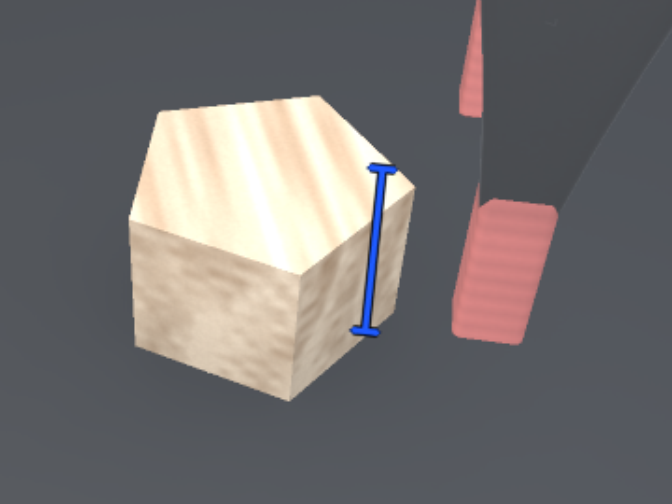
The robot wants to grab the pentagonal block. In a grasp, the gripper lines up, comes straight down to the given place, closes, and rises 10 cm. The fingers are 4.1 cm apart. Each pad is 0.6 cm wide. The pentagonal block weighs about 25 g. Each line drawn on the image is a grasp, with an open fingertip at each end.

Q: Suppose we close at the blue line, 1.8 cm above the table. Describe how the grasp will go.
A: It slips out as the fingers close.
